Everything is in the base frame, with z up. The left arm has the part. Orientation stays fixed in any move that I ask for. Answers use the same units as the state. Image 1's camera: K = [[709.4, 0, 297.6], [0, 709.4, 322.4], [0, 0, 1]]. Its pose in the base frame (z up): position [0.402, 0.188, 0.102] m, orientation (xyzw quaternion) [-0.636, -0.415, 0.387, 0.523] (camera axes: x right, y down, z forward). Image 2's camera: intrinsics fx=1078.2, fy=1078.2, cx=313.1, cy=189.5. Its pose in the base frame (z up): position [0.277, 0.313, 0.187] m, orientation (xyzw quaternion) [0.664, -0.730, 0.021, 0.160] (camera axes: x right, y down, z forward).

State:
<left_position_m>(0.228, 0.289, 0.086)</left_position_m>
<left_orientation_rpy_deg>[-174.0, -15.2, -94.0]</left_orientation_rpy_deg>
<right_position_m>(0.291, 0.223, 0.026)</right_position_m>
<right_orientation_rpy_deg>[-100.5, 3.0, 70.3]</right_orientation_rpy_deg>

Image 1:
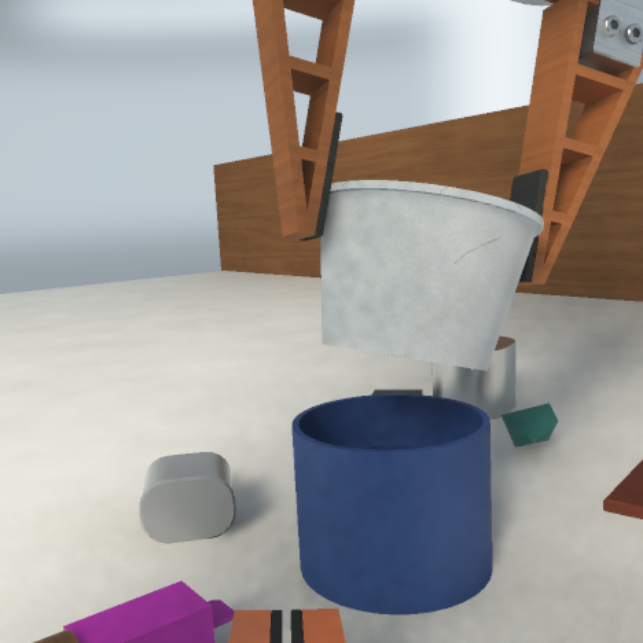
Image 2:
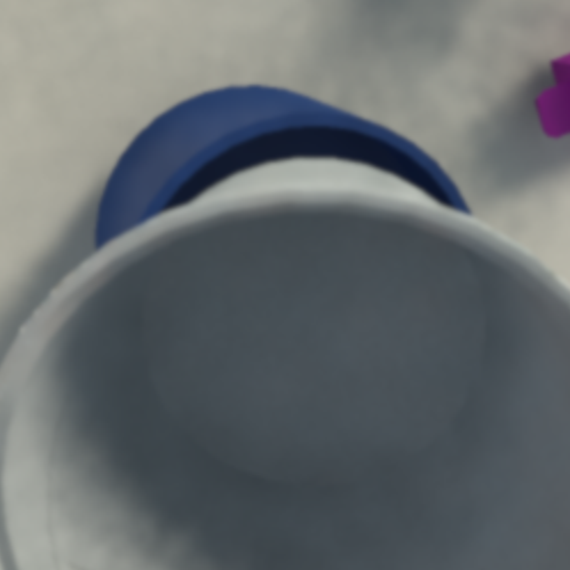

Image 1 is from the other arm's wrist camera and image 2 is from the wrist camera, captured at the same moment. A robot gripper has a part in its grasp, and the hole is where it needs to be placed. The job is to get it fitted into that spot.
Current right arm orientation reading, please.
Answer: [-100.5, 3.0, 70.3]

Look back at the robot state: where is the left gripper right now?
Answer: (0.228, 0.289, 0.086)
